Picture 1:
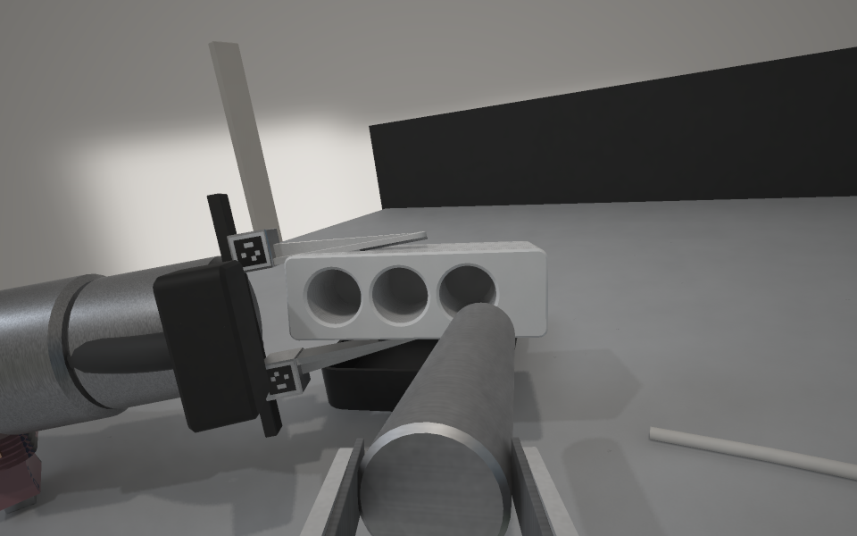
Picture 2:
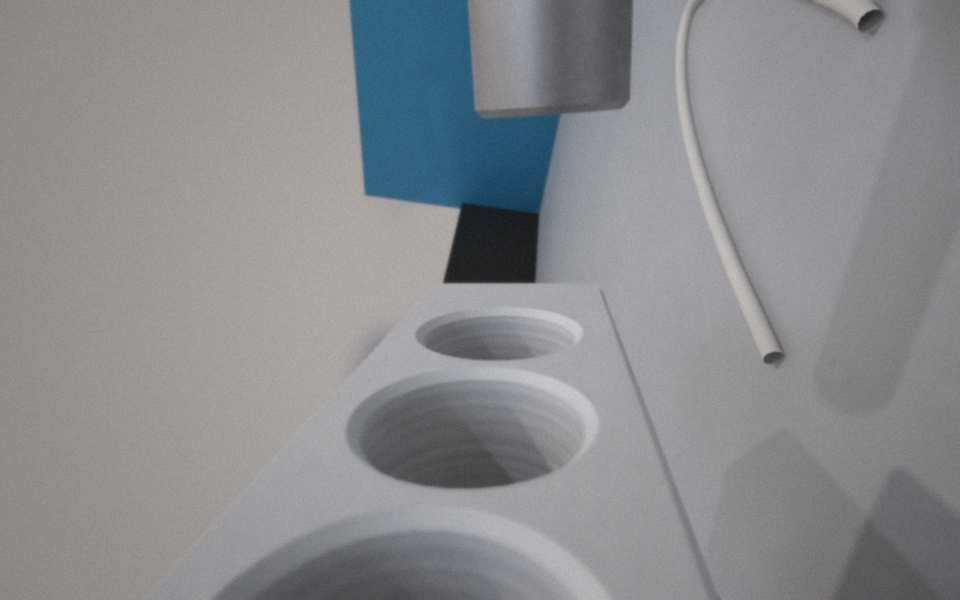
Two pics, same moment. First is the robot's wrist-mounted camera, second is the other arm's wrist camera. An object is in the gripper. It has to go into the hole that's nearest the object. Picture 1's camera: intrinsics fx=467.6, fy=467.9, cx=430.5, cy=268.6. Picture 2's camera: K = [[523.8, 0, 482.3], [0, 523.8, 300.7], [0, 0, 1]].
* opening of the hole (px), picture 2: (498, 329)
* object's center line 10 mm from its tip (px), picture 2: (549, 38)
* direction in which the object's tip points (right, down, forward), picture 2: [0.06, 0.94, 0.35]
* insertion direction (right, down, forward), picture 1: [0.09, -0.13, 0.99]
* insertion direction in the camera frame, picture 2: [0.03, 0.96, 0.26]
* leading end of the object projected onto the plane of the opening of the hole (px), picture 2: (549, 320)
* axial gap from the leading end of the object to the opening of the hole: 32.2 mm
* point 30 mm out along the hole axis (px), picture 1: (466, 310)
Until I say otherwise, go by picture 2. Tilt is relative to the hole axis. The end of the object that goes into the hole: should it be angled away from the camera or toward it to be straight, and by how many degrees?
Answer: Toward the camera, 5°
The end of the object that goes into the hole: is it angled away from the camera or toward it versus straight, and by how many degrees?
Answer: Away from the camera, 5°
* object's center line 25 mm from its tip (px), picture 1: (475, 355)
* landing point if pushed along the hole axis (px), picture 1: (480, 313)
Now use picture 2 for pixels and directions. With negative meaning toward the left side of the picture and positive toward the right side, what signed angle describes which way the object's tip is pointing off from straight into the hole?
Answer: +2°
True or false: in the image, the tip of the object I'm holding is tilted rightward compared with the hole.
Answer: True
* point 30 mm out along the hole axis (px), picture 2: (494, 129)
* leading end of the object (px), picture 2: (551, 113)
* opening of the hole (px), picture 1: (467, 294)
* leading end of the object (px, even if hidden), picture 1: (481, 334)
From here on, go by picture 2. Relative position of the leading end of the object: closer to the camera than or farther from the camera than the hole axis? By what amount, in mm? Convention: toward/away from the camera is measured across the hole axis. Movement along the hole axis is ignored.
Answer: 4.6 mm farther
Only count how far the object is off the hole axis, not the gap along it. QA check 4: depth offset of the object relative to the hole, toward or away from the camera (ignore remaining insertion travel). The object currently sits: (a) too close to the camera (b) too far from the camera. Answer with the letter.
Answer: b
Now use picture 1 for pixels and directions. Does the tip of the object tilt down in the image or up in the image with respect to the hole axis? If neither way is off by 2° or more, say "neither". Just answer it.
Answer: neither
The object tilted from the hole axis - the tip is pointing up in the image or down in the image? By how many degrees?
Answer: 1° down
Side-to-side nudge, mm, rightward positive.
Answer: -5.3 mm
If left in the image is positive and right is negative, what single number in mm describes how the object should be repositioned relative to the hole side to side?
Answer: +5.3 mm
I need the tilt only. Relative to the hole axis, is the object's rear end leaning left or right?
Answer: left
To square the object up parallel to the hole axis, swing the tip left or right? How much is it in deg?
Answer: 5° left
